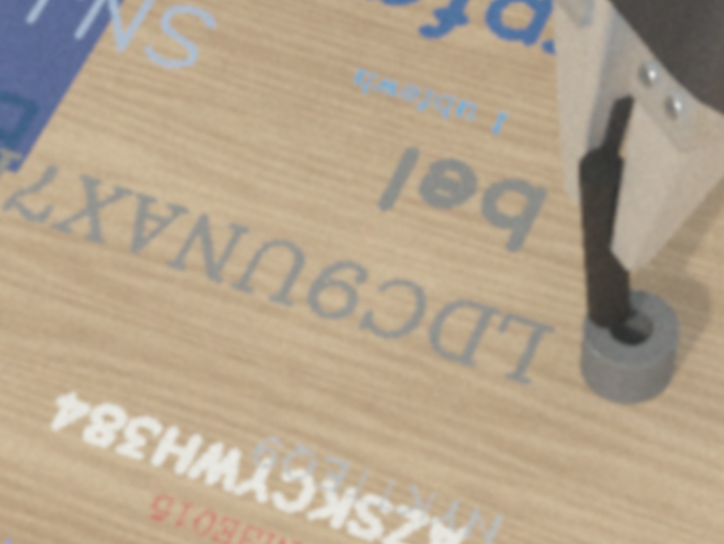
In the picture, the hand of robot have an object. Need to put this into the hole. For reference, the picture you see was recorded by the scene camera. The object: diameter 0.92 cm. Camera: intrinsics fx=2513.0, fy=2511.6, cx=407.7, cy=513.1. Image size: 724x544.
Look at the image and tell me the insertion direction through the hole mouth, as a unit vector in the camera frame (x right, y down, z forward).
[0.02, 0.51, 0.86]
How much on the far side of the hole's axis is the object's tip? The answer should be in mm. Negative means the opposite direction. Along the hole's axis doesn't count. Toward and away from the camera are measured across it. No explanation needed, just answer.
+2
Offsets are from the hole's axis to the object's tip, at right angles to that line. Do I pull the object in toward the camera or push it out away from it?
Pull it in toward the camera, 2 mm.
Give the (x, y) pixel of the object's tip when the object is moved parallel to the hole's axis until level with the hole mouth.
(608, 318)
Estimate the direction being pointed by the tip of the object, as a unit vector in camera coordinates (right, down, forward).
[0.10, 0.45, 0.89]
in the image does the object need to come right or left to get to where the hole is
right
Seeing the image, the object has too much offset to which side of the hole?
The left
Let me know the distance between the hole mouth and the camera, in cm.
52.4 cm
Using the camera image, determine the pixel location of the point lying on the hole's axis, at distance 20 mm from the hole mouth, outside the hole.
(636, 269)
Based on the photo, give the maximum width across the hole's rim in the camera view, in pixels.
46
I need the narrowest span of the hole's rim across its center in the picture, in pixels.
37
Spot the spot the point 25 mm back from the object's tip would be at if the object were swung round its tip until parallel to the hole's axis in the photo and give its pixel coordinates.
(615, 237)
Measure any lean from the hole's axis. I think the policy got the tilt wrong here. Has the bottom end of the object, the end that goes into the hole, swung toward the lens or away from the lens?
away
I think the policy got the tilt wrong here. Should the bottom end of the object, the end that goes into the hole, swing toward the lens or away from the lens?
toward
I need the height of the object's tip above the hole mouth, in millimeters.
3
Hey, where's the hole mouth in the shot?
(630, 327)
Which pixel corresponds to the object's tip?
(608, 310)
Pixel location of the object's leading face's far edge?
(610, 292)
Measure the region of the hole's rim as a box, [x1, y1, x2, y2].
[608, 308, 653, 345]
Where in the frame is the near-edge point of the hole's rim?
(629, 345)
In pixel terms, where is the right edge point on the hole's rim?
(653, 329)
